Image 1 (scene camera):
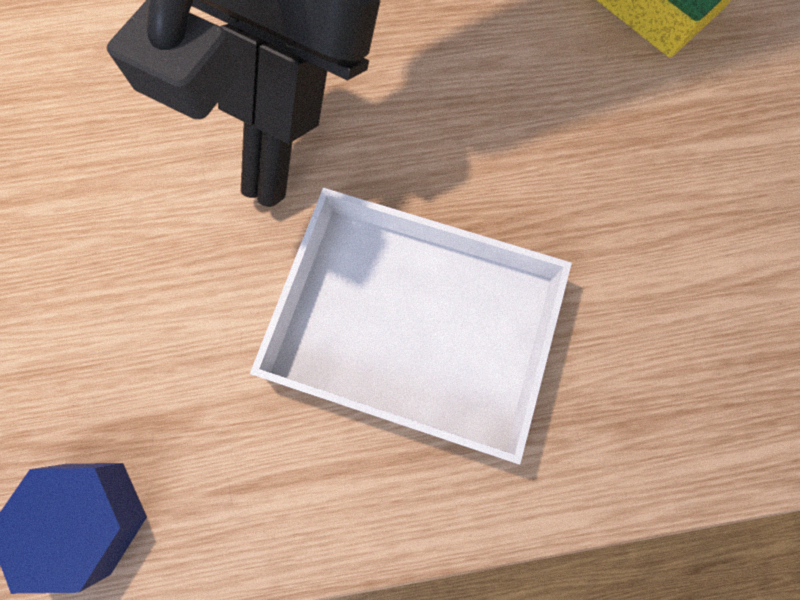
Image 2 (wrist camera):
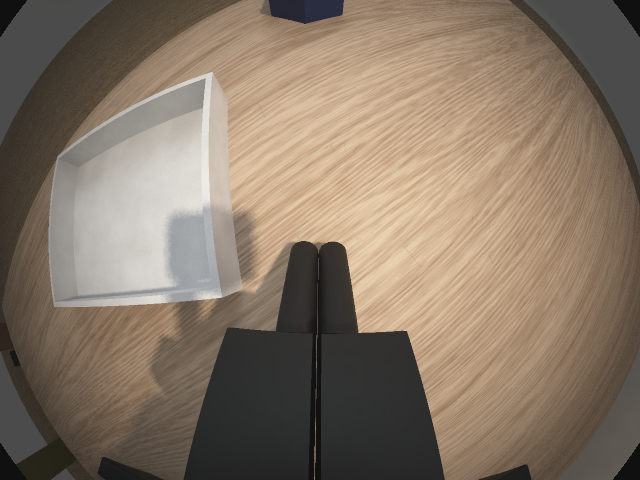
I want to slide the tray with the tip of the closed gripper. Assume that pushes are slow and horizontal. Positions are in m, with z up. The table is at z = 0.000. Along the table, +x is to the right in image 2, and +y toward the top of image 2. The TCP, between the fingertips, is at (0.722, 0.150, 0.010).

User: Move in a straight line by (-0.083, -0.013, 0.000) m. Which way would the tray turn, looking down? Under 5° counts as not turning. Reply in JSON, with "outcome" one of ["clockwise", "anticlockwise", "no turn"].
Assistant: {"outcome": "clockwise"}
